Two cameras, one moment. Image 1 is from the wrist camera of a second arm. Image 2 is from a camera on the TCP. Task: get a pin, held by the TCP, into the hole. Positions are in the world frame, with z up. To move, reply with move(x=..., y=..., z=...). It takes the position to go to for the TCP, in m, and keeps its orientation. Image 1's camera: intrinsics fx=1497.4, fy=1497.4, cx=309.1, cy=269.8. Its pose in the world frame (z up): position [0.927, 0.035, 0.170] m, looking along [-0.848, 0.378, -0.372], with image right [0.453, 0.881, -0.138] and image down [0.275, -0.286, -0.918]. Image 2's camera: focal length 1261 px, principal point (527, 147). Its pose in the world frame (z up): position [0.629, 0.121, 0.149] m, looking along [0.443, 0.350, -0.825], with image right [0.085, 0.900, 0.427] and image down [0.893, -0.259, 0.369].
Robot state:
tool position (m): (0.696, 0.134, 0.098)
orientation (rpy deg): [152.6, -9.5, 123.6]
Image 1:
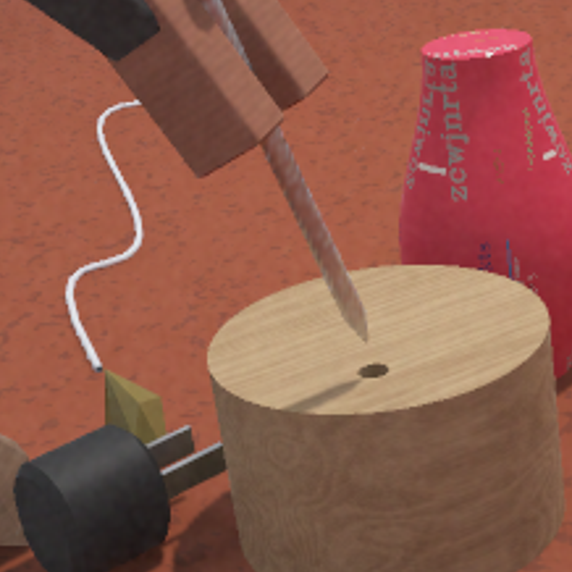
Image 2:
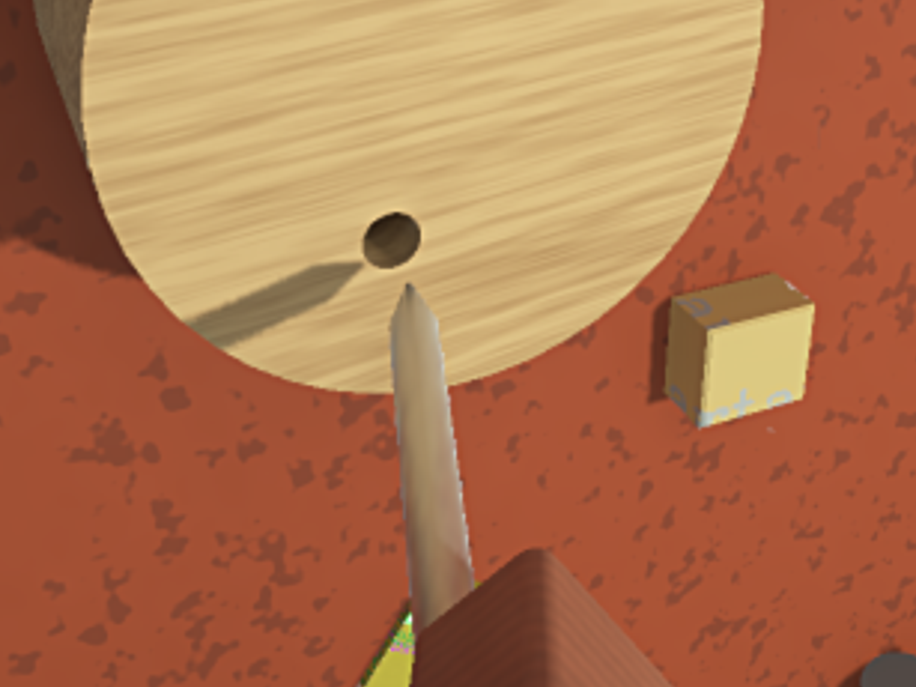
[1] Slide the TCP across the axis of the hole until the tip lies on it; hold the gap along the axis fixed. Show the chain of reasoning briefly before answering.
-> Now at (0.696, 0.134, 0.098)
Move by (-0.001, 0.001, 0.000)
x: 0.696 - 0.001 = 0.695
y: 0.134 + 0.001 = 0.135
z: 0.098 + 0.000 = 0.098
Final answer: move(x=0.695, y=0.135, z=0.098)

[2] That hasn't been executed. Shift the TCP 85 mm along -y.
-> move(x=0.696, y=0.049, z=0.098)
